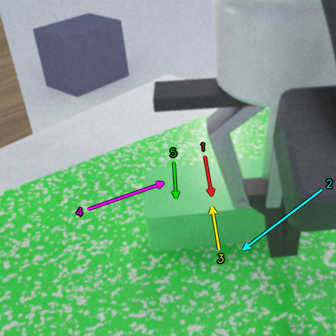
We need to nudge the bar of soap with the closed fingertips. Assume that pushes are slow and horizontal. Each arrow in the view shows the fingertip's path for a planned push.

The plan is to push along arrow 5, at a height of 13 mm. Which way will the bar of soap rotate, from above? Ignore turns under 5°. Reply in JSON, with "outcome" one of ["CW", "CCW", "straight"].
{"outcome": "CCW"}
